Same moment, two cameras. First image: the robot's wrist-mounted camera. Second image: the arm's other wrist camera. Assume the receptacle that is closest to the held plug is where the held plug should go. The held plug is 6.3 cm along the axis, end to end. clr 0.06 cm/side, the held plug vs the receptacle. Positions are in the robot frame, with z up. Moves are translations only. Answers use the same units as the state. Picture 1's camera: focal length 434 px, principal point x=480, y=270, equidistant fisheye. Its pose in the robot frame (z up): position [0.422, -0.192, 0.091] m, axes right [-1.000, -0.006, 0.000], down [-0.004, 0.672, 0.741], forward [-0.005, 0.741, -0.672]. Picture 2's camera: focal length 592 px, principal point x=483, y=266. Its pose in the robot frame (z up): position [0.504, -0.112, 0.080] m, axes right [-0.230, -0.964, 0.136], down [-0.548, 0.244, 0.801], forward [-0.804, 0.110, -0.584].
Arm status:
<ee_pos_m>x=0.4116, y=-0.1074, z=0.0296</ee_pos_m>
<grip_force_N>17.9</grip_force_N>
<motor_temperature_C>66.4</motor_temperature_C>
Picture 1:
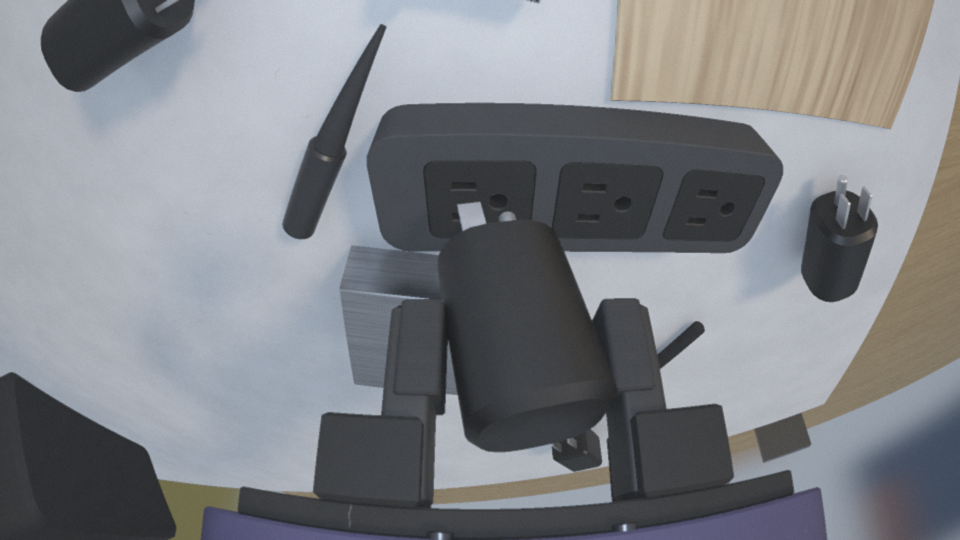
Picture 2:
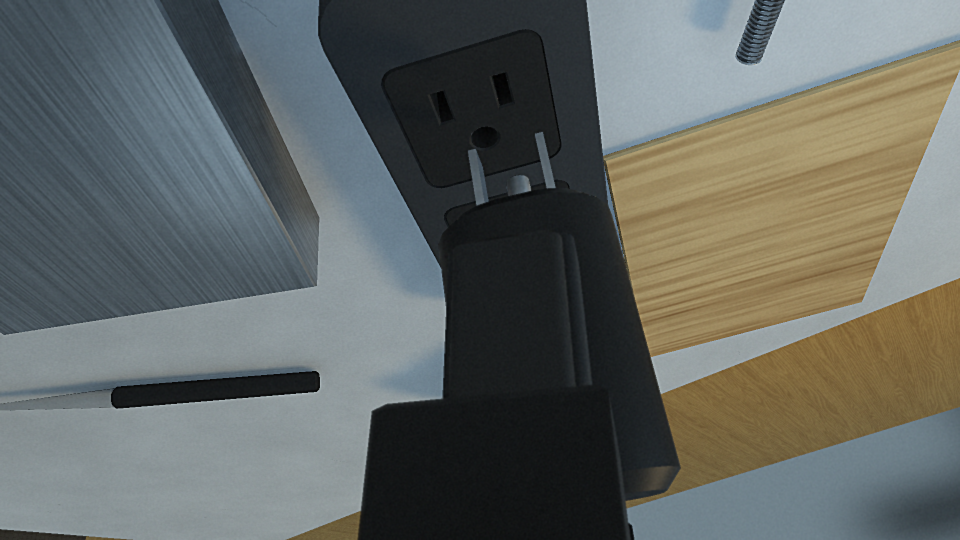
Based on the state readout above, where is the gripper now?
x=0.4116, y=-0.1074, z=0.0296
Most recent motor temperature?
66.4 C
